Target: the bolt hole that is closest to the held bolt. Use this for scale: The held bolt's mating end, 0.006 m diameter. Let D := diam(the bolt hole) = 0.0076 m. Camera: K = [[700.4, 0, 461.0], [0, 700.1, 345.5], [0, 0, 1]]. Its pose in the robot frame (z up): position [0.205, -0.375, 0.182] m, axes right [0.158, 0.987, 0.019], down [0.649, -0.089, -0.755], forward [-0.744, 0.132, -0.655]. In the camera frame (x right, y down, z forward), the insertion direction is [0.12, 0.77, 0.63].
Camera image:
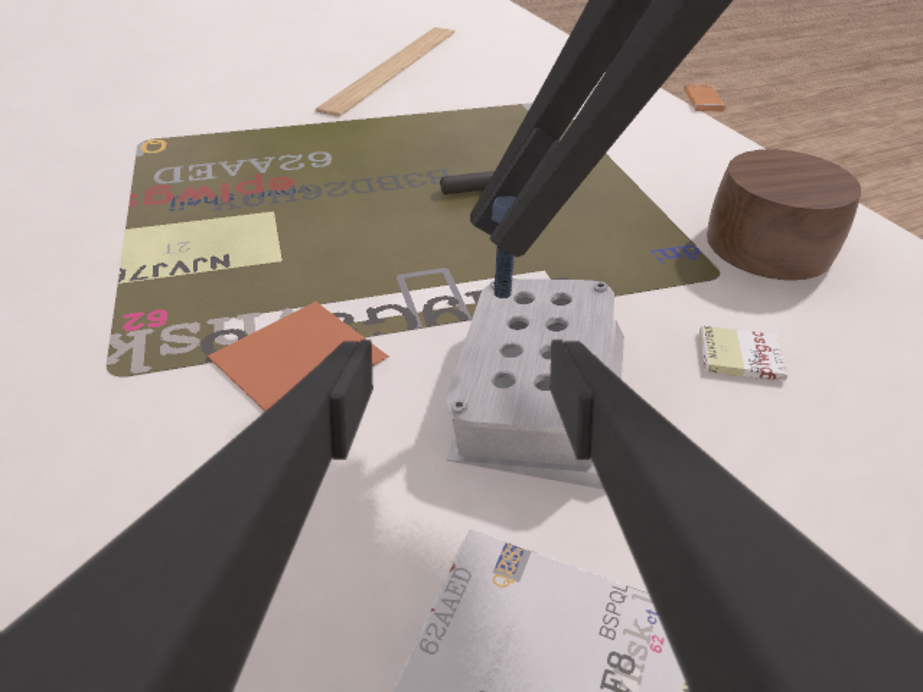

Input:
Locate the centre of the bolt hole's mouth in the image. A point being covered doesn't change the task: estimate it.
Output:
(511, 349)
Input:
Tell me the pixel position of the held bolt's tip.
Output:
(502, 294)
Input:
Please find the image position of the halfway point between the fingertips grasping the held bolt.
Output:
(493, 239)
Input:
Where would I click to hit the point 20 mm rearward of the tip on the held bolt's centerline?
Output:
(506, 239)
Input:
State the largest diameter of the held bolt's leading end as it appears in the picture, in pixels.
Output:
18 px
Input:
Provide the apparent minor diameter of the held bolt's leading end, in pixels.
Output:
9 px
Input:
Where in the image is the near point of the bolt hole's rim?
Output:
(512, 356)
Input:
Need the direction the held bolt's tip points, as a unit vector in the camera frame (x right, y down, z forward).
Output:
[-0.03, 0.83, 0.56]
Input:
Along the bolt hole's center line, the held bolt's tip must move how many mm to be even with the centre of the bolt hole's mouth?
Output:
22 mm
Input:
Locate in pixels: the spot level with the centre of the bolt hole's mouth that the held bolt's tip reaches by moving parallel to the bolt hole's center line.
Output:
(507, 344)
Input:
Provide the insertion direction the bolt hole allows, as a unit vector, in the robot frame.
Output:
[0.05, 0.13, -0.99]
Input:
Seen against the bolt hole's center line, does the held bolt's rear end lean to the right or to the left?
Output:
Right
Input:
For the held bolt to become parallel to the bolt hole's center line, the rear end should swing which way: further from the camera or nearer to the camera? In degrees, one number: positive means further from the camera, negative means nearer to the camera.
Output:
-5
